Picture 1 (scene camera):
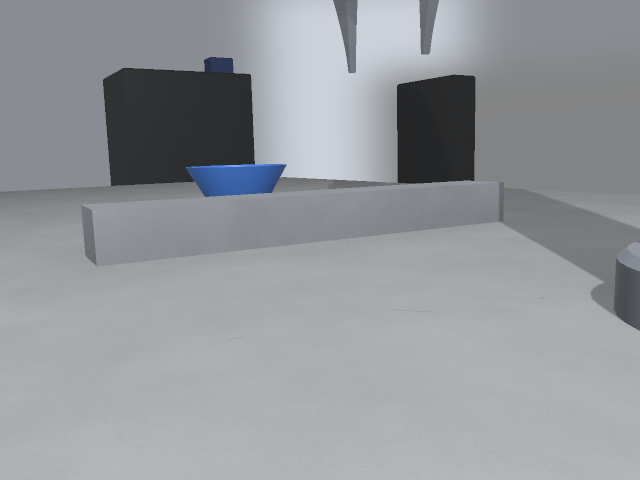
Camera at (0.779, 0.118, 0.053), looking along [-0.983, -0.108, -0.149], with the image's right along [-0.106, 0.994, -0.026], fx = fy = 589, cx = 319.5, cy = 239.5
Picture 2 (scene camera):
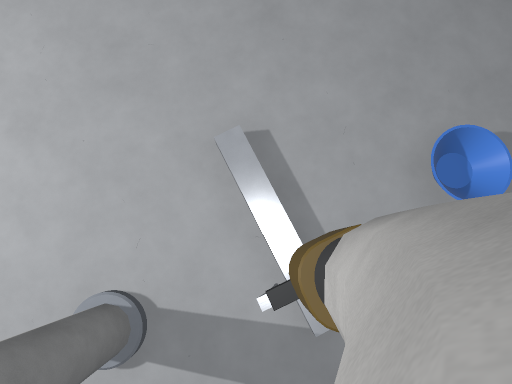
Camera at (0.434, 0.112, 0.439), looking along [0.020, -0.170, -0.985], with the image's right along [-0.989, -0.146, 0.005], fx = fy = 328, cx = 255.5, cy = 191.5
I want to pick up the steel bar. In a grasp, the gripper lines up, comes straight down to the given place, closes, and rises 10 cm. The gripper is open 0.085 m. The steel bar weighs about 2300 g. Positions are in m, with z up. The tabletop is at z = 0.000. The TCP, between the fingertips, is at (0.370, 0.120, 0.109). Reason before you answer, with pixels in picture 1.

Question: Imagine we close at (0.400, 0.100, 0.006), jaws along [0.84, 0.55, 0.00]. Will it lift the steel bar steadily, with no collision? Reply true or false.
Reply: Open fingertips: (325, 217) and (393, 230)
Their height above the table: 0.006 m
Way in: clear.
The fingers overlap it by 0.022 m from their tips.
Width at the pads: 0.037 m
Once gripped, the pads press on it head-on.
Weight: about 2300 g
Center of mass: (322, 214), 0.024 m horizontally from the middle of where it's gripped
That's more twist than the pads can resist.
Answer: false
